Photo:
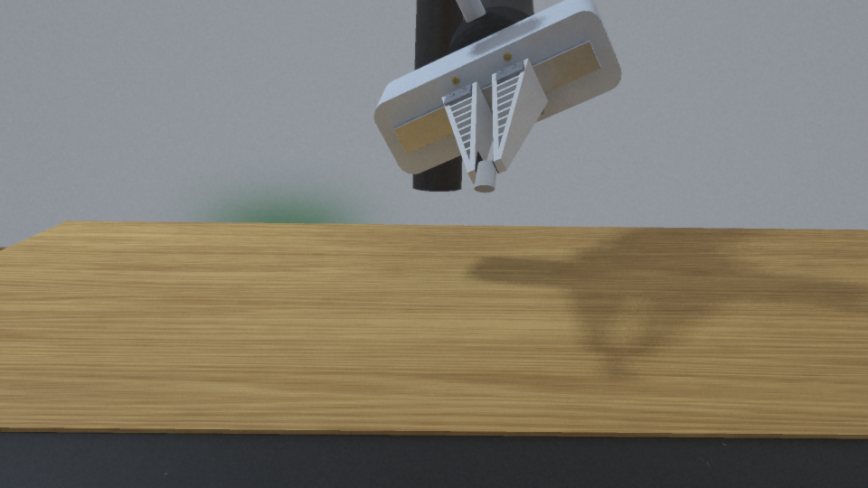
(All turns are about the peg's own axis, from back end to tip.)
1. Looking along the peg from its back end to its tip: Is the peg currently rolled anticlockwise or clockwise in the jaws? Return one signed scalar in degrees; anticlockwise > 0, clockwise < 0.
26

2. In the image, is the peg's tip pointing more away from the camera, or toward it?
toward
